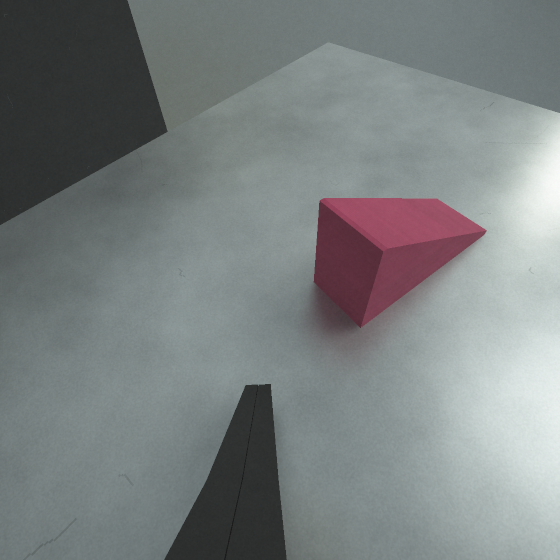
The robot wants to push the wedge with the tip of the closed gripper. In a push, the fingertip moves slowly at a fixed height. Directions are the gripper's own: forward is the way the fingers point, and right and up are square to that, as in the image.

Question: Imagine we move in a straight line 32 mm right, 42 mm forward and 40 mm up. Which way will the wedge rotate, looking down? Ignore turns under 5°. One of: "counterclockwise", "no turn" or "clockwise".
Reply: clockwise
